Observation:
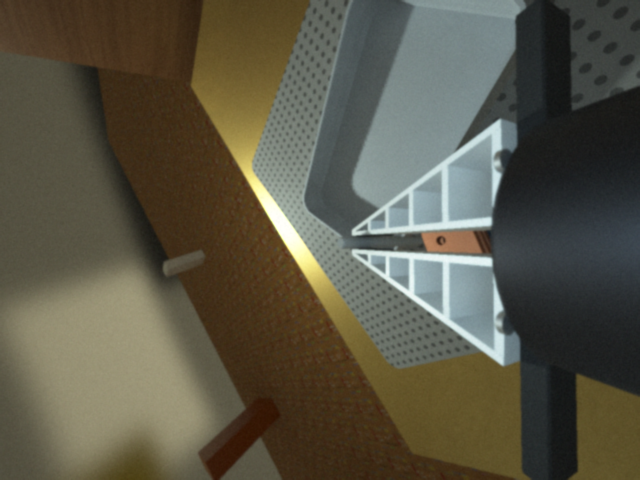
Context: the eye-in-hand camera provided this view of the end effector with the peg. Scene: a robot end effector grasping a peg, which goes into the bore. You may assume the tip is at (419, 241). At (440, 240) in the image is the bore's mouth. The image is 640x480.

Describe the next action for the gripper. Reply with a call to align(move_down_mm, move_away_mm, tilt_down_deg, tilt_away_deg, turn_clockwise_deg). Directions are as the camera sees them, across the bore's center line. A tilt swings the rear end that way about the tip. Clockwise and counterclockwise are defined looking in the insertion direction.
align(-0.3, -0.6, -1, -4, 0)
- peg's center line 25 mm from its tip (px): (397, 241)
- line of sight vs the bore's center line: 23°
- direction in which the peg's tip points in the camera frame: [0.82, -0.01, 0.57]
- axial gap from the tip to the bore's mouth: 34.8 mm
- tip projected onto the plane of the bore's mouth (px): (440, 240)
